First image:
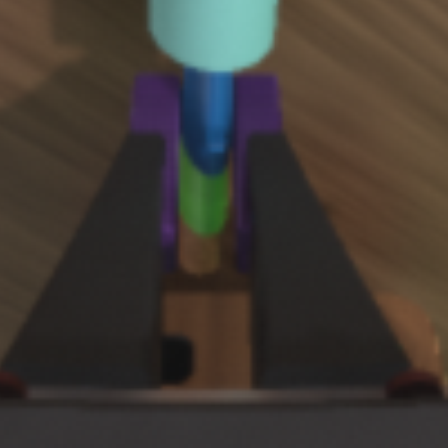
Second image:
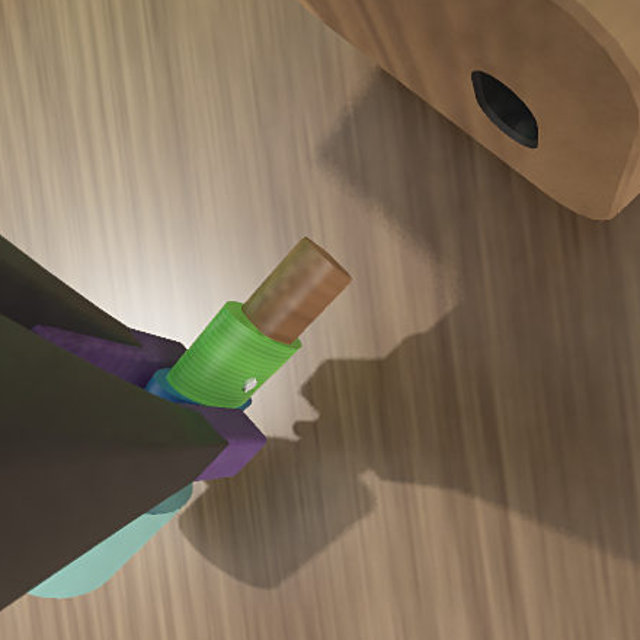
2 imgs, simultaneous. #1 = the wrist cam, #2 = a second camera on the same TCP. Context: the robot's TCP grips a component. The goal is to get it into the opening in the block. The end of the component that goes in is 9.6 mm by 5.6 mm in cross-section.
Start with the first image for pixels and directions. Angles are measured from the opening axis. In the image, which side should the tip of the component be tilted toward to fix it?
Right
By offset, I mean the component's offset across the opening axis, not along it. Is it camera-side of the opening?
No.
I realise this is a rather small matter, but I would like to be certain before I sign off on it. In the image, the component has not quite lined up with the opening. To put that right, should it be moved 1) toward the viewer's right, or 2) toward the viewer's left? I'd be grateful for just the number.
2
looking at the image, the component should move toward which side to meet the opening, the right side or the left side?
the left side
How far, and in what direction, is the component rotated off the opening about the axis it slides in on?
5 degrees counterclockwise
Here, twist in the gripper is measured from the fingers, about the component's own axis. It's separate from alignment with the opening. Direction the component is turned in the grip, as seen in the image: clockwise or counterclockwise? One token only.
counterclockwise
